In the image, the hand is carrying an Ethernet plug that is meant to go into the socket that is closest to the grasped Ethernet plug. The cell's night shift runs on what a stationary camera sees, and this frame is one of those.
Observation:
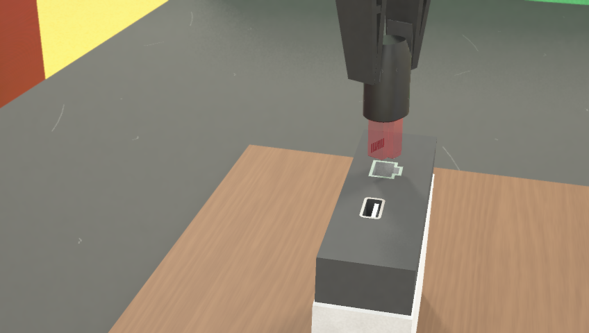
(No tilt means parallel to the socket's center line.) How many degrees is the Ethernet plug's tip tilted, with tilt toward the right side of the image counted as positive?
2°
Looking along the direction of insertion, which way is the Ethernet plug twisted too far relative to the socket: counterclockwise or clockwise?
clockwise
